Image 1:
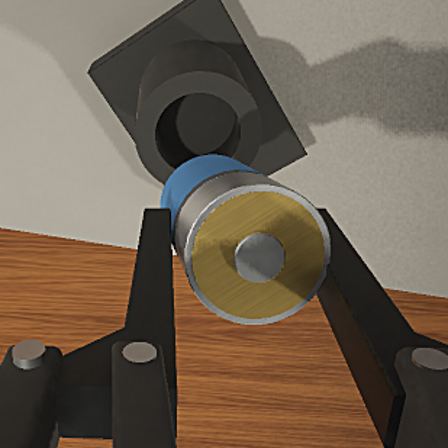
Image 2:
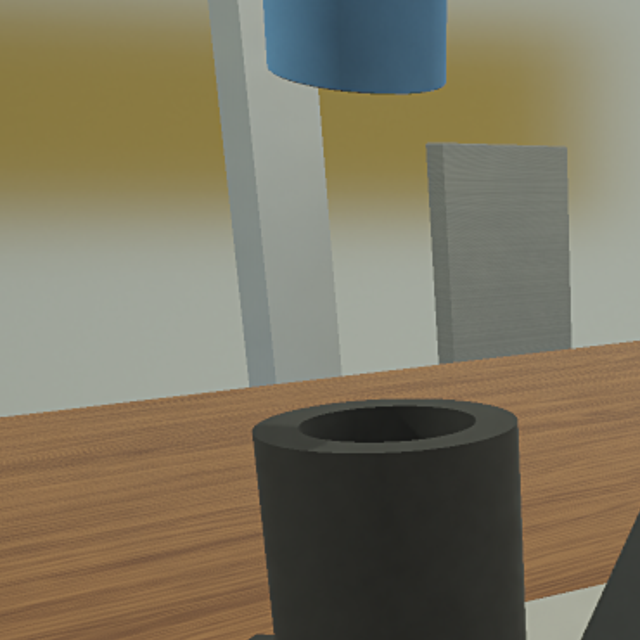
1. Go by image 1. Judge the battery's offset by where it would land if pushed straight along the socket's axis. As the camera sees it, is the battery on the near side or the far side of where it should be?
the far side
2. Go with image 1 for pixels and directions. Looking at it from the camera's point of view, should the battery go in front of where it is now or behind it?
front
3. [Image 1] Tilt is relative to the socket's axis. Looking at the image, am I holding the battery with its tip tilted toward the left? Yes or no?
Yes
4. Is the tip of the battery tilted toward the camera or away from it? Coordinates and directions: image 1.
away
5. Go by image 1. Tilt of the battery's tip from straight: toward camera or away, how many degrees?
Away, 13.1°
